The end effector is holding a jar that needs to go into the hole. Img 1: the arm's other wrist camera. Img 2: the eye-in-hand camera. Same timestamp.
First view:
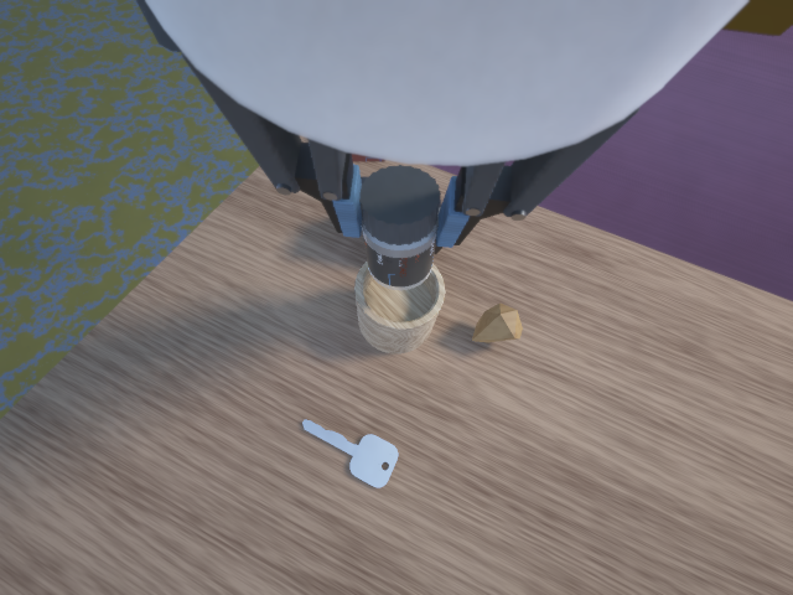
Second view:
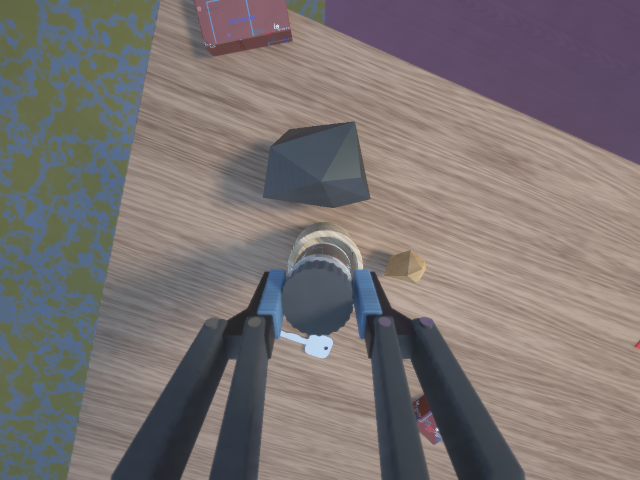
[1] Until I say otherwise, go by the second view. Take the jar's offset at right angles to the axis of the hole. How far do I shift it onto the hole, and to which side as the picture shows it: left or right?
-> 1 mm to the right
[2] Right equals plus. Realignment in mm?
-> 1 mm
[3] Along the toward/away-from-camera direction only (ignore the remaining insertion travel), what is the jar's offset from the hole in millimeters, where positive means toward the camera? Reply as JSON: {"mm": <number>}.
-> {"mm": 4}
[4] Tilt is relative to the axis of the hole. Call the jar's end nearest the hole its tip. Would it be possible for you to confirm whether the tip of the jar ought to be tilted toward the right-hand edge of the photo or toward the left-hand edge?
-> It ought to be tilted toward the left-hand edge.
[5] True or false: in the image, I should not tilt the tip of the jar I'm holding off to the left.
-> False
